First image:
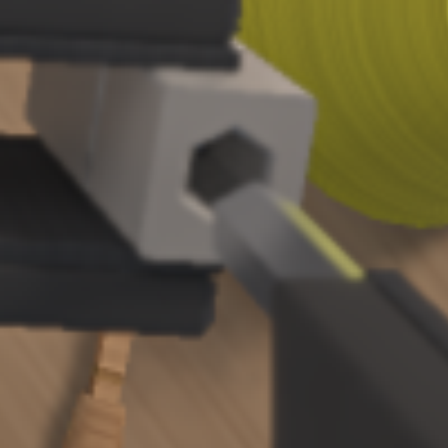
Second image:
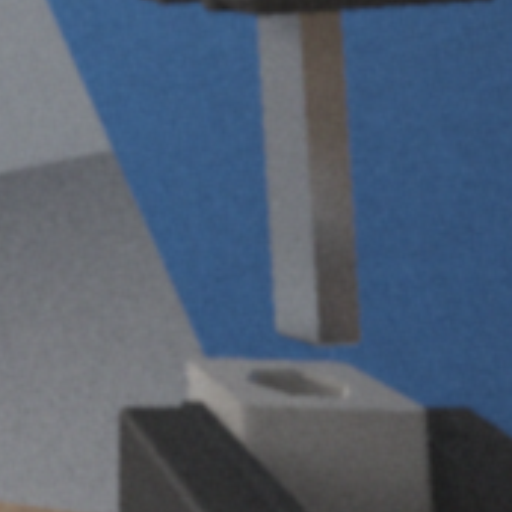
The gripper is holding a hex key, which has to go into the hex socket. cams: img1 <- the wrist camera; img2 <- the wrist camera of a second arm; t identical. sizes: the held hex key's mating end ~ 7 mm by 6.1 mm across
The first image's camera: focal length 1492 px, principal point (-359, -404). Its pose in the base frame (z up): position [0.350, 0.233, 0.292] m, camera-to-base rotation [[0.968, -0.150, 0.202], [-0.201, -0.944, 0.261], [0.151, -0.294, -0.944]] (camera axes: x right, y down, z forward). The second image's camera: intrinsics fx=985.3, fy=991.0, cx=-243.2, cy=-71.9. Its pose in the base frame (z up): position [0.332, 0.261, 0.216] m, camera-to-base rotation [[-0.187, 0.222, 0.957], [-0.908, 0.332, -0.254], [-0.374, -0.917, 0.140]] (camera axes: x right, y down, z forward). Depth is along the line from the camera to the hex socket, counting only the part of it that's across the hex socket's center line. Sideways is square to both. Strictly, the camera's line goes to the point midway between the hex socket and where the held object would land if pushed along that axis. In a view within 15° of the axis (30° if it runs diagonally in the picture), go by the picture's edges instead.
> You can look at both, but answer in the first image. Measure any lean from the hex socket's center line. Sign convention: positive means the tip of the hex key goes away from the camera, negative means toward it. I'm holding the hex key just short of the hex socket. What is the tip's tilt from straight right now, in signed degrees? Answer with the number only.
9
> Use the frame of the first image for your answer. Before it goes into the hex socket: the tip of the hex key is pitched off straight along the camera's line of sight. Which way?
Away from the lens
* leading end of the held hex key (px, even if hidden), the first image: (251, 225)
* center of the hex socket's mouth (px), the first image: (228, 176)
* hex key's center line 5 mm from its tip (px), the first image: (279, 256)
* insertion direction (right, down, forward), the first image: [-0.13, -0.09, 0.99]
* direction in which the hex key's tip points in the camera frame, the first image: [0.00, -0.02, 1.00]
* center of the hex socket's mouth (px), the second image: (297, 382)
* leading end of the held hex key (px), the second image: (317, 332)
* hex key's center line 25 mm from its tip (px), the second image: (299, 32)
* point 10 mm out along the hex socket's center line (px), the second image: (289, 257)
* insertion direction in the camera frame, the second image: [-0.01, 0.99, -0.14]
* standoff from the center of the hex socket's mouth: 4.0 mm
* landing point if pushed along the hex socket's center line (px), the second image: (320, 383)
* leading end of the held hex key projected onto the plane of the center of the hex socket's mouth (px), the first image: (224, 199)
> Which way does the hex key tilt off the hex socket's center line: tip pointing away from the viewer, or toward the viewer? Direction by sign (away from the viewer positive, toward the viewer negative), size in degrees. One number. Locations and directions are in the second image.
9
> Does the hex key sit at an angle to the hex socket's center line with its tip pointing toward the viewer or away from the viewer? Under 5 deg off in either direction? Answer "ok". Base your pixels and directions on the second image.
away
